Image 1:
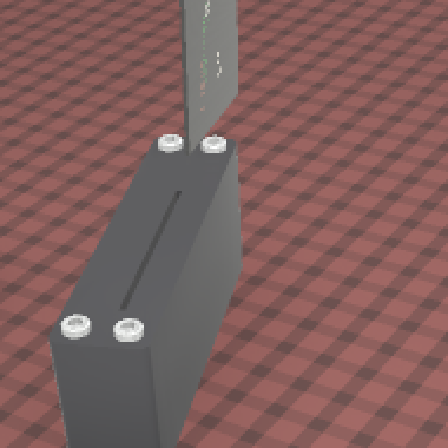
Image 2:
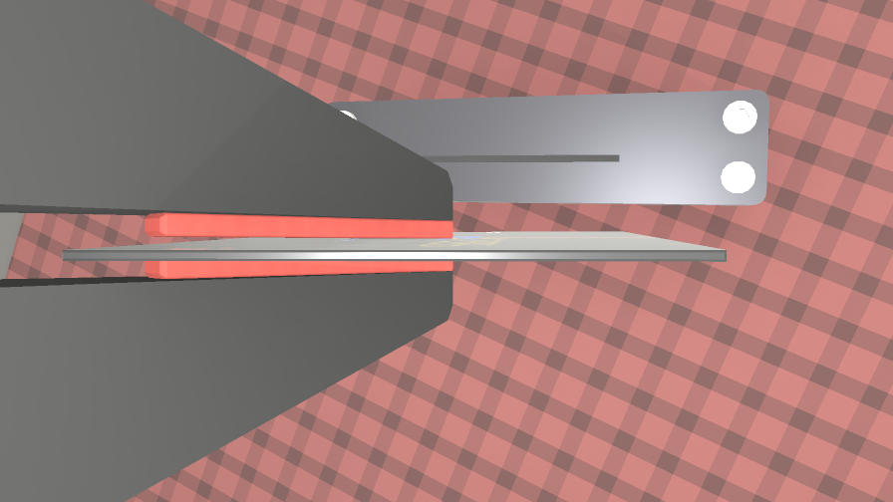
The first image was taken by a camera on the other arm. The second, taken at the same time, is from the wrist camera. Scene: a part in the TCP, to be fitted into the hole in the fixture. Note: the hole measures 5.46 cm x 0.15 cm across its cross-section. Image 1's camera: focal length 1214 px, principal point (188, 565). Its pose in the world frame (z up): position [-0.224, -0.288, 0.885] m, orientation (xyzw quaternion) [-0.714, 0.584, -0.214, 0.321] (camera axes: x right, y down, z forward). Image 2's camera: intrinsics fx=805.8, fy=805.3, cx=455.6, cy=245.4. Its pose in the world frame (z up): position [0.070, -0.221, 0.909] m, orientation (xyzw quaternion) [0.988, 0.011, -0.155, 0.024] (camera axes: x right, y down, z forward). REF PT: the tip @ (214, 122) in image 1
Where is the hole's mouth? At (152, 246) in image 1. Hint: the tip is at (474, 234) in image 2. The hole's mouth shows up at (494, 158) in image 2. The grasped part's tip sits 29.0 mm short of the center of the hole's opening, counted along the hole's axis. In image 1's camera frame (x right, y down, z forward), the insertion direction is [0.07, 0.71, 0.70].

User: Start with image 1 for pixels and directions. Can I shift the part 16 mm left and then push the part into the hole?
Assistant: Not yet. Swing the part's back end 2° left and 11° toward the camera, pivoting on its tip. Then make that move, and guide it straight in.
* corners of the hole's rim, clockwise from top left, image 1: (175, 191), (181, 192), (126, 308), (120, 307)
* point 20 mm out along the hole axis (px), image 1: (144, 167)
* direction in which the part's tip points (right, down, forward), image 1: [0.04, 0.83, 0.55]
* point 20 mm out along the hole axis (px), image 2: (467, 152)
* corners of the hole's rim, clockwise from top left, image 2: (383, 156), (615, 154), (615, 161), (383, 162)
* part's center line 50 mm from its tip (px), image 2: (438, 242)
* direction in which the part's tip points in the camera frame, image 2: [0.11, -0.03, 0.99]
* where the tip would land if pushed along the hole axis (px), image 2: (511, 230)
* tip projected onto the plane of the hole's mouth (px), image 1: (220, 240)
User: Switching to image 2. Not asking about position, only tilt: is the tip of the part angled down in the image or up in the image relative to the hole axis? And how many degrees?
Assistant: down, 1°
